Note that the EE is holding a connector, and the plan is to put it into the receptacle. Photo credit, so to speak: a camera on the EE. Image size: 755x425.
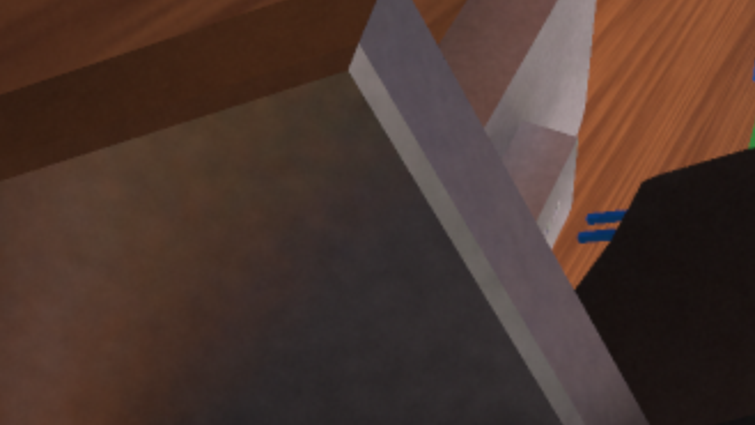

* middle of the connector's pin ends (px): [584, 228]
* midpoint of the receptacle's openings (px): [551, 220]
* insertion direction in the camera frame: [-0.96, -0.29, 0.08]
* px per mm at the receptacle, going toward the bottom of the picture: 10.8
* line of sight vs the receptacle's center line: 79 degrees
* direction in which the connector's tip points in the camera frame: [-0.91, 0.11, 0.40]
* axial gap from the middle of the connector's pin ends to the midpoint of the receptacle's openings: 3.1 mm
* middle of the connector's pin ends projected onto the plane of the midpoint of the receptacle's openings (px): [552, 218]

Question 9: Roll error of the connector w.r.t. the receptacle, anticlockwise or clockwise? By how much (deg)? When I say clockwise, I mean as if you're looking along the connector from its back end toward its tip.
Hard to tell from this view: probably between 8 degrees clockwise and 22 degrees anticlockwise. A closer look or another angle would help.

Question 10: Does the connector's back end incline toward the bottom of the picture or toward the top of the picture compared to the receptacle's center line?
up

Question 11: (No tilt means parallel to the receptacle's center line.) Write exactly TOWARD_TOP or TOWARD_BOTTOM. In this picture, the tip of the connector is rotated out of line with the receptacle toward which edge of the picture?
TOWARD_BOTTOM

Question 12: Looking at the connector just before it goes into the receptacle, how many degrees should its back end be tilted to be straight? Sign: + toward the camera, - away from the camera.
-23°

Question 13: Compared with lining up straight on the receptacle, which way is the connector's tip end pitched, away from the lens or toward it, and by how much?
Away from the lens, 23°
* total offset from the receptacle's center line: 0.2 mm
